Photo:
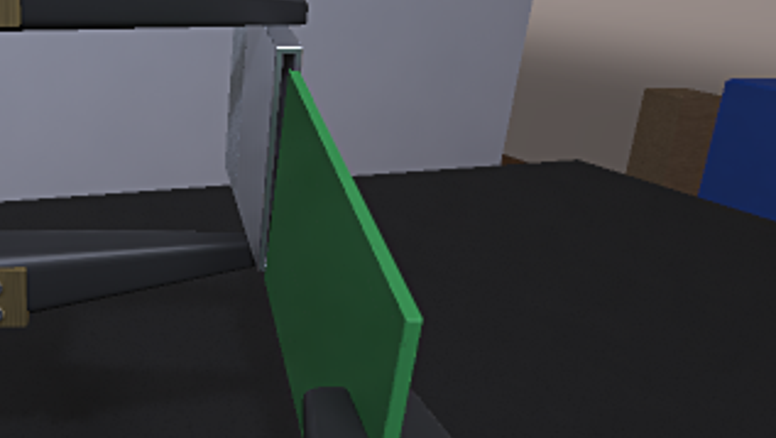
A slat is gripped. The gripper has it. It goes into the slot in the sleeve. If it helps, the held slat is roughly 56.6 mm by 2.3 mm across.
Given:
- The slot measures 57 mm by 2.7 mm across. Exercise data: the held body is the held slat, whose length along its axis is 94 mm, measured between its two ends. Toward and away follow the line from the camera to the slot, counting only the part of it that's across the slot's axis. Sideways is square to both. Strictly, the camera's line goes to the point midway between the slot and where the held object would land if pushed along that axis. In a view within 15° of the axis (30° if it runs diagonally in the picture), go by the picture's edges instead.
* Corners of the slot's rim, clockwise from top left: (283, 54), (294, 54), (276, 265), (265, 265)
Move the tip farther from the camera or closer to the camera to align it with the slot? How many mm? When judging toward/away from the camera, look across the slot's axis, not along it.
3 mm closer
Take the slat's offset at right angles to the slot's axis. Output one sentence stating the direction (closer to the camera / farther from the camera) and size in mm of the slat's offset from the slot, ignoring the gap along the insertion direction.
The slat is 3 mm farther from the camera.
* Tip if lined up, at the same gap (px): (281, 168)
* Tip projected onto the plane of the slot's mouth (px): (279, 175)
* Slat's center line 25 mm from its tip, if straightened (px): (303, 231)
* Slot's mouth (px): (279, 164)
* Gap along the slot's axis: 2 mm
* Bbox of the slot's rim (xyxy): [265, 54, 294, 265]
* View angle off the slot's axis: 28.4 deg
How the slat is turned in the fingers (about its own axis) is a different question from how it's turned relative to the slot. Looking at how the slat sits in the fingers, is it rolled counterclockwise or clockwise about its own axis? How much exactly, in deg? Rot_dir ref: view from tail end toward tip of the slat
1.6 deg clockwise
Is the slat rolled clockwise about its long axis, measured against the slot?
Yes
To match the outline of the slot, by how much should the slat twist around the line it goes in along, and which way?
Anticlockwise, 1.6°.
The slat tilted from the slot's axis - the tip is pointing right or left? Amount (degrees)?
2.4 deg right
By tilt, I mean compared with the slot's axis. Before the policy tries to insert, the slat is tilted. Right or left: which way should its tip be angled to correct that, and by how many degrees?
Left, 2.4 degrees
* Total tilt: 2.5 deg
